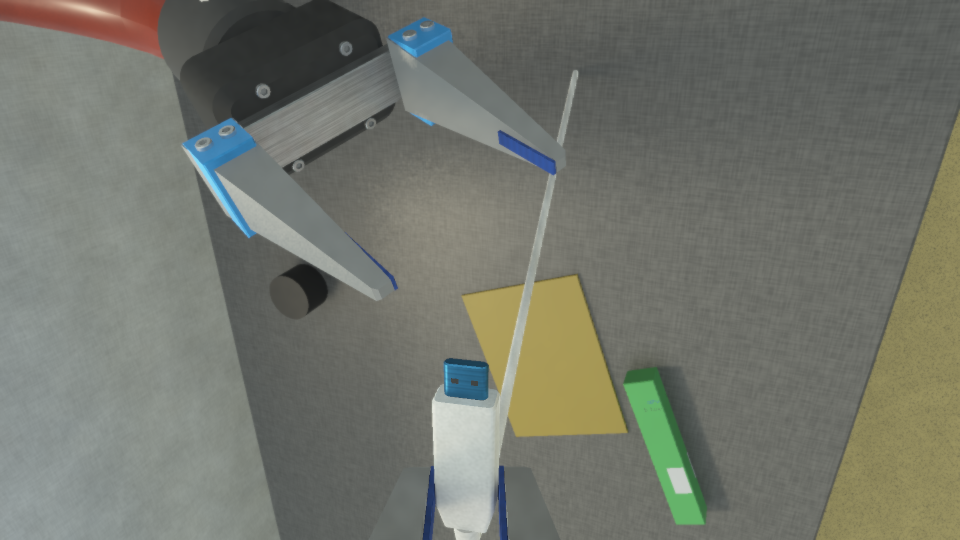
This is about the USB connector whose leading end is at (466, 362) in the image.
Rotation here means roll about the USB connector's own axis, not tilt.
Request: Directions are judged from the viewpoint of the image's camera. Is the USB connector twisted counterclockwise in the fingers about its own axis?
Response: No
